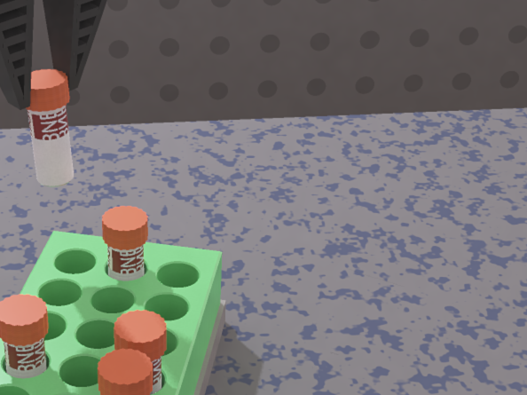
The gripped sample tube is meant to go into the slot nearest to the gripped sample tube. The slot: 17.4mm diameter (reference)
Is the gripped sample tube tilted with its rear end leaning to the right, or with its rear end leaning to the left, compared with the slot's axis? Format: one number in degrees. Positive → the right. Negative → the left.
-3
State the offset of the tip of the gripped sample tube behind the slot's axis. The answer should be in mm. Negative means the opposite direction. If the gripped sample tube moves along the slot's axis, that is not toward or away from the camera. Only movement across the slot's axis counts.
+3.0
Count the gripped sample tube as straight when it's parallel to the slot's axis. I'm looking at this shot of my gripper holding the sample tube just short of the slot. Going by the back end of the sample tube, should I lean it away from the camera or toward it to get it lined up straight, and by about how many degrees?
Toward the camera, 3°
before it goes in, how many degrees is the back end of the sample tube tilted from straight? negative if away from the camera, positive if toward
-3°
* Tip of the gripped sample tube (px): [55, 179]
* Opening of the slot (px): [75, 260]
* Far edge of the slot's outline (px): [74, 249]
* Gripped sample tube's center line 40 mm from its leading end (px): [44, 87]
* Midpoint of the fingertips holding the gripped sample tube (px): [43, 95]
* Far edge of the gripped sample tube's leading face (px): [55, 171]
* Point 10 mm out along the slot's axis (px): [73, 241]
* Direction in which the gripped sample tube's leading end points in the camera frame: [0.07, 0.85, 0.51]
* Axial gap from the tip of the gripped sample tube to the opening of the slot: 38.5 mm
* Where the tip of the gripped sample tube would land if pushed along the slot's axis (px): [60, 257]
